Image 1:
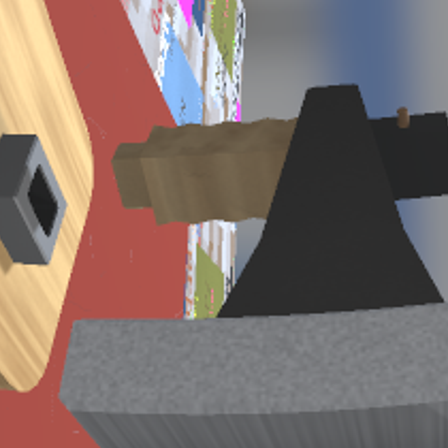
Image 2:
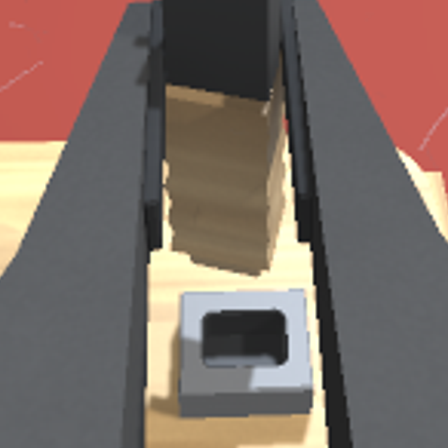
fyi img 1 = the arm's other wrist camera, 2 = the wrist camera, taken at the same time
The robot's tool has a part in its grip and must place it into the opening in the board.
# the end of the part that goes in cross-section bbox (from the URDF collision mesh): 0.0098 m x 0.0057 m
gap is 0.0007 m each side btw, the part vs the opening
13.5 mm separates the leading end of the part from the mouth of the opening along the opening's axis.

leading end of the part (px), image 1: [121, 176]
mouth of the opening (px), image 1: [43, 201]
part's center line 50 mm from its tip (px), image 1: [428, 155]
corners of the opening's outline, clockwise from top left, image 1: [39, 163], [58, 206], [48, 238], [27, 195]
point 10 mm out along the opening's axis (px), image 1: [99, 203]
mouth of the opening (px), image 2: [244, 337]
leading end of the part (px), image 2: [230, 252]
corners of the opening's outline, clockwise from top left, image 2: [203, 313], [283, 311], [287, 363], [204, 365]
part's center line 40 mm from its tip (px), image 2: [223, 38]
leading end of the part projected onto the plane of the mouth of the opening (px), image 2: [228, 307]
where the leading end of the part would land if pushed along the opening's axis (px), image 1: [46, 174]

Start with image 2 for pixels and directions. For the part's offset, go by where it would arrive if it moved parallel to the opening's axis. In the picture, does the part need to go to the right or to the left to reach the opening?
It needs to go to the right.

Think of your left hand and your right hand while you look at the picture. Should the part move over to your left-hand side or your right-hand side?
It should move over to the right-hand side.

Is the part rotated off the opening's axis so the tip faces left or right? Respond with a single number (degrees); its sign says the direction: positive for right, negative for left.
2

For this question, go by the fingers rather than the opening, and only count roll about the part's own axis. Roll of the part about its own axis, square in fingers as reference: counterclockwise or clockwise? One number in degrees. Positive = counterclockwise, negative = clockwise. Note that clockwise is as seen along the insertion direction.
-16

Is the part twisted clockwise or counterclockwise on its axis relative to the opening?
clockwise

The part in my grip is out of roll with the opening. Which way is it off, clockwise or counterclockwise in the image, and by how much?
Clockwise, by 16°.

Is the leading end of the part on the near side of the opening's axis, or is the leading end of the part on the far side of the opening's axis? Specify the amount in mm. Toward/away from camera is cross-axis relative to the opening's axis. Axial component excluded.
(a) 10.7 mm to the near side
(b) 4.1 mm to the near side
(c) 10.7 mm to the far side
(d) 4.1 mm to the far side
d

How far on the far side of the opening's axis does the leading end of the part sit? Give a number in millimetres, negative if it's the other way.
4.1

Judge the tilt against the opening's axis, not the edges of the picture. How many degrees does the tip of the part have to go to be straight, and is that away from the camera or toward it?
2°, away from the camera

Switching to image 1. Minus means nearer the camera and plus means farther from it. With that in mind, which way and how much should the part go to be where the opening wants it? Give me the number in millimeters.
-1.2 mm
